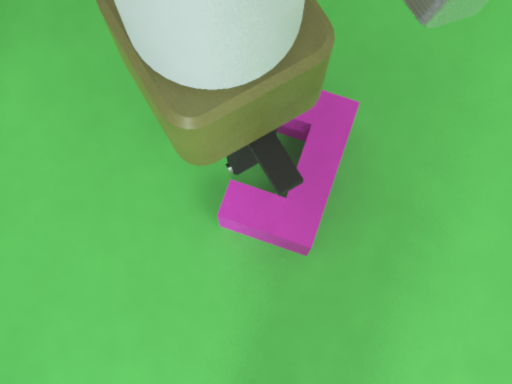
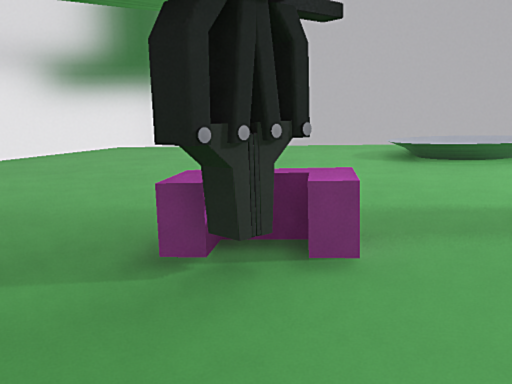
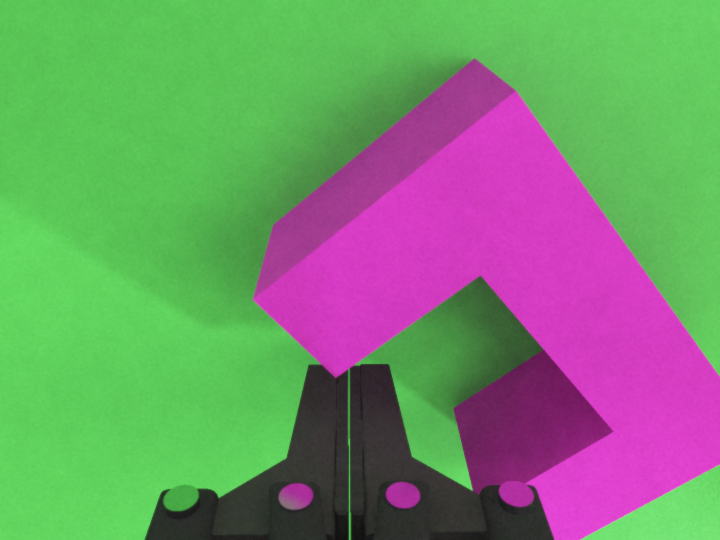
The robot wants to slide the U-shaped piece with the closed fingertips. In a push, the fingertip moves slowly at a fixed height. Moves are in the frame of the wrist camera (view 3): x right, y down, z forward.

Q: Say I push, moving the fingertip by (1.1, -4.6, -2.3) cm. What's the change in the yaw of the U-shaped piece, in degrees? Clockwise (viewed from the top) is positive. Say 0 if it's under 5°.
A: 45

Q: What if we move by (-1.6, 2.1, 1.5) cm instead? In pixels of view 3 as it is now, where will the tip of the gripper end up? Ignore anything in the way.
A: (277, 482)

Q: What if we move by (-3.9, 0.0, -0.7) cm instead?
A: (132, 409)
